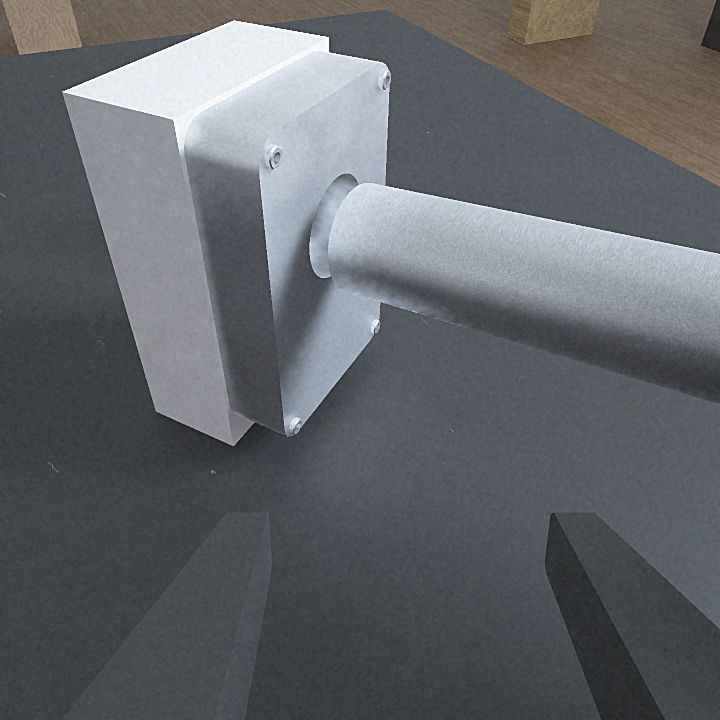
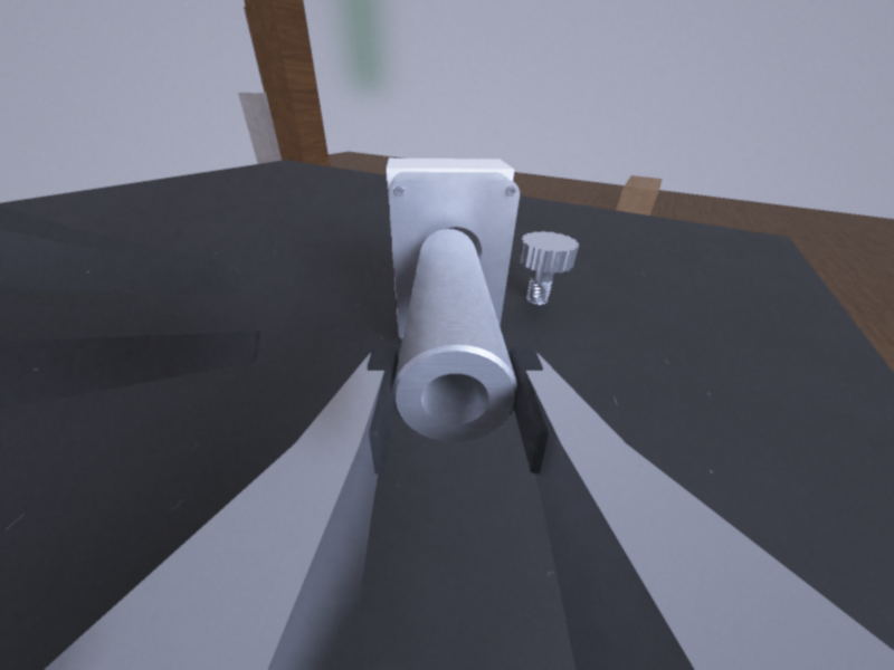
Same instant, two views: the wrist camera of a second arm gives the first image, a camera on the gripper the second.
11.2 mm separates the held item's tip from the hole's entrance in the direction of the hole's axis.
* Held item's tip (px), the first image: (359, 238)
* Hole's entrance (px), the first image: (336, 226)
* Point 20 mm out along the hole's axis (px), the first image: (393, 243)
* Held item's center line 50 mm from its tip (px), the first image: (515, 277)
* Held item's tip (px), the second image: (448, 258)
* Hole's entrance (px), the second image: (455, 254)
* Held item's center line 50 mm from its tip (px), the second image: (449, 291)
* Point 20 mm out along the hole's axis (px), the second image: (459, 267)
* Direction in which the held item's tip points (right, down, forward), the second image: [0.00, -0.51, 0.86]
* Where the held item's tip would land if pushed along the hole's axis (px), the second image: (446, 250)
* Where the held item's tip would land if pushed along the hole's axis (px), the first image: (327, 229)

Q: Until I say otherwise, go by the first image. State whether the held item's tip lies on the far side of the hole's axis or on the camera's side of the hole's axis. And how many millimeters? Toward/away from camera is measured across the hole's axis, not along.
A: Camera's side, 5.8 mm

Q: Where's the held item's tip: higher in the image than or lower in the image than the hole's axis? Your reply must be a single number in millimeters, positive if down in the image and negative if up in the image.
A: 1.4

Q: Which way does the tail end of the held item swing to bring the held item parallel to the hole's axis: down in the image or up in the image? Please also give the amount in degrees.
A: Down, 2°

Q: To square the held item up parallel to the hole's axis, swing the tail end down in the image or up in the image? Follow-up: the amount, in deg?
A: Down, 2°

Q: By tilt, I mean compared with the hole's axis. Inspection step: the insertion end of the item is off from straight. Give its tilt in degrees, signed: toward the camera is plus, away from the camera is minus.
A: -8°

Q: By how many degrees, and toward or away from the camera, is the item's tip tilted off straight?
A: 8 degrees, away from the camera.

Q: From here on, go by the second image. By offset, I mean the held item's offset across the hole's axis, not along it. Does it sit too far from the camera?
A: No.

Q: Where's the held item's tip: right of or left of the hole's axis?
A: Left

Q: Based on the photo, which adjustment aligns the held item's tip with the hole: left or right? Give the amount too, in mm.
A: Right, 4.7 mm
